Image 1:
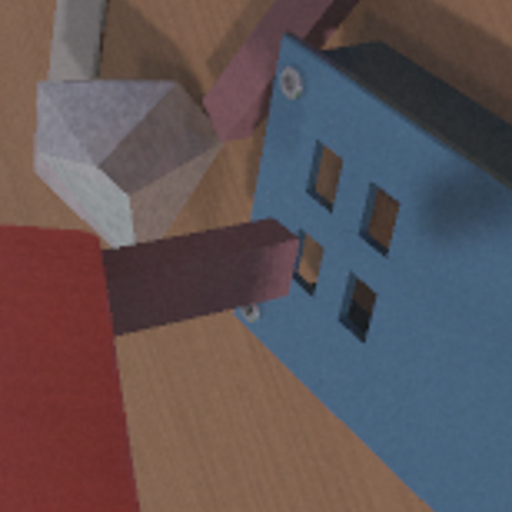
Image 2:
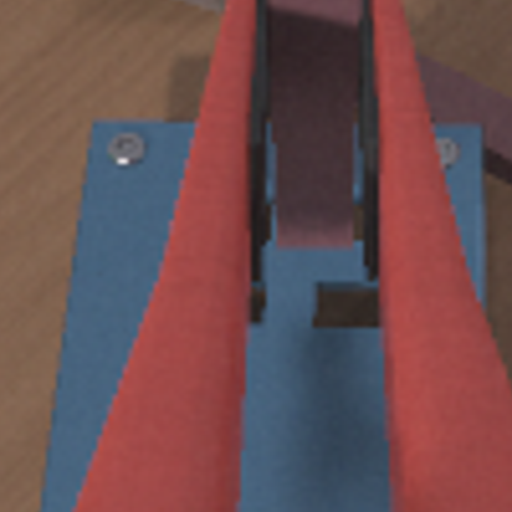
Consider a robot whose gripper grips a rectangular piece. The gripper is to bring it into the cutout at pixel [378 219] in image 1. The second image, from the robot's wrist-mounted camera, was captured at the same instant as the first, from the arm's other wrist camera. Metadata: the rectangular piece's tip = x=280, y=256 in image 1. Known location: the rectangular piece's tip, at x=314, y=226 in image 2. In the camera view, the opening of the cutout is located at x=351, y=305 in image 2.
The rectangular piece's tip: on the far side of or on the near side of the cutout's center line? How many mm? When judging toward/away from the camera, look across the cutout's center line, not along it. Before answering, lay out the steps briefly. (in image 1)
Image 1: tip at x=280, y=256, cutout at x=378, y=219
Image 2: tip at x=314, y=226, cutout at x=351, y=305
Let g be the gap along the axis, d the offset away from image 1's camera, and s the offset downward in image 1
s ≈ 1.2 mm
In image 1 it looks 14.1 mm out along the axis: 0.77 g + 0.63 d = 14.1
In image 2 it looks -3.7 mm across the axis (right is positive): -0.58 d - 0.82 s = -3.7
Solving: g = 14.5 mm, d = 4.7 mm
Answer: Far side, 4.7 mm
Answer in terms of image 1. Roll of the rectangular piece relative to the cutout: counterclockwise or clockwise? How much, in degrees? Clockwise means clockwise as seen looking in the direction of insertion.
Counterclockwise, 3 degrees
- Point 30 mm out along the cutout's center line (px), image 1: x=199, y=268
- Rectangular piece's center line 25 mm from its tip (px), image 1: x=121, y=290
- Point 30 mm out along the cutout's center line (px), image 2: x=341, y=174
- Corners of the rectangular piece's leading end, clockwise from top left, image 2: x=276, y=204, x=351, y=204, x=352, y=248, x=276, y=248
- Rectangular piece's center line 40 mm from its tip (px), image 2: x=314, y=18
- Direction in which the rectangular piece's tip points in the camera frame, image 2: [-0.02, 0.61, 0.79]
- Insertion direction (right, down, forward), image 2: [0.03, 0.61, 0.79]
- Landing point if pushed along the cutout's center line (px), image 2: x=320, y=286
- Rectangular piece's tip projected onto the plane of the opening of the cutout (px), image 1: x=361, y=233
